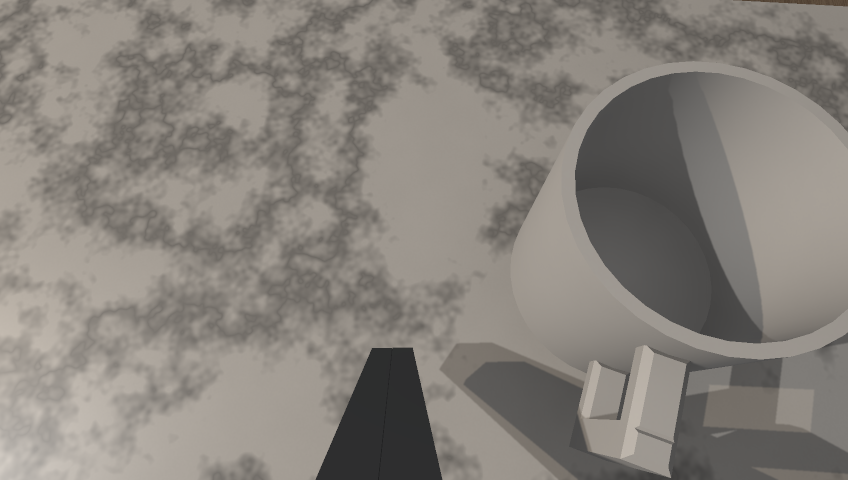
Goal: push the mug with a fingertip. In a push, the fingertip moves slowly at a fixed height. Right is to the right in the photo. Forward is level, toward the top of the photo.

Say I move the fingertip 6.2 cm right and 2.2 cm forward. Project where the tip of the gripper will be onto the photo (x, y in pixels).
[573, 293]

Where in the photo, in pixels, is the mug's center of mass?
[642, 265]

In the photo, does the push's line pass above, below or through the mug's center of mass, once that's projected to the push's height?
Through it

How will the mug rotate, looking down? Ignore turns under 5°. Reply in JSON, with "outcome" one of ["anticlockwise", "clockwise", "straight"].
{"outcome": "straight"}

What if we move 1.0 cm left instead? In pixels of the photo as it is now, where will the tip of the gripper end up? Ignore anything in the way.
[361, 359]
